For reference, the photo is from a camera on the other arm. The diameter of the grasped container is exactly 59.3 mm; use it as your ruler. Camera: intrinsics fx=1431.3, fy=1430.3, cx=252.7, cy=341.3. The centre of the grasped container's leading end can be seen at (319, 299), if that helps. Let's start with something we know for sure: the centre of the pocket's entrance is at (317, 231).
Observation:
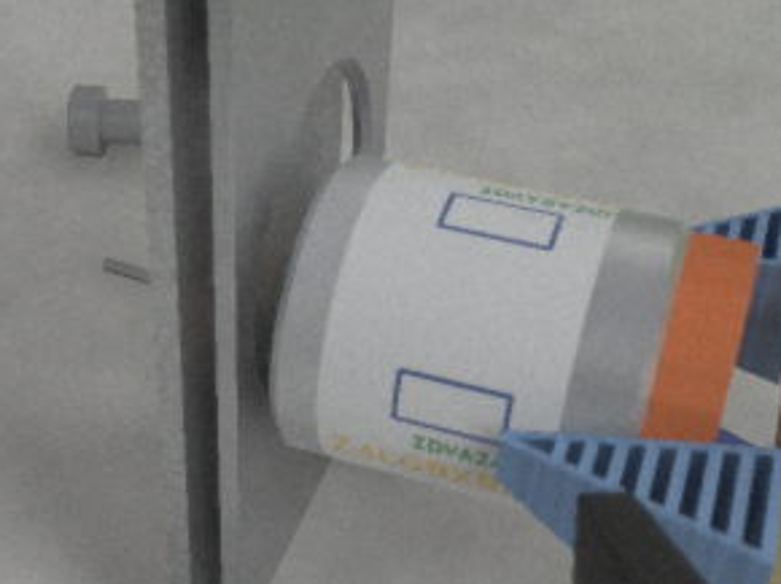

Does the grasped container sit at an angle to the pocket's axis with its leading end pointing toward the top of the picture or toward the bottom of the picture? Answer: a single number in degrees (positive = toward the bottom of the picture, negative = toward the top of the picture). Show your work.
Leading end at (319, 299)
50 mm back along its center line: (567, 357)
If it were straight, that would be at (567, 357)
The difference has a component of 0.0 px toward the top of the picture
At about 5.27 px/mm, that's 0.0 / 5.27 = 0.0 mm
Its tail end leans asin(0.0 / 50) = 0° that way
So: 0

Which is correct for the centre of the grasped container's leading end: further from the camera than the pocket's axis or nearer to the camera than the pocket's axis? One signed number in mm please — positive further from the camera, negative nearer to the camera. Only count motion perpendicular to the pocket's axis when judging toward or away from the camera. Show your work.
Leading end at (319, 299), pocket at (317, 231)
Gap along the axis ≈ 4.3 mm
Pushed straight in, it lands at (298, 295)
Its miss has a component of 4.2 px nearer to the camera
Scale that way ≈ 1.3 px/mm
Offset = 4.2 / 1.3 = 3.2 mm
So: -3.2

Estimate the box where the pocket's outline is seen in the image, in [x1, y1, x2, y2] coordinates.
[259, 68, 368, 389]

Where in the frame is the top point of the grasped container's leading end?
(349, 164)

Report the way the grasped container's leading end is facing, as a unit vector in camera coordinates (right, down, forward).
[-0.93, -0.23, 0.29]
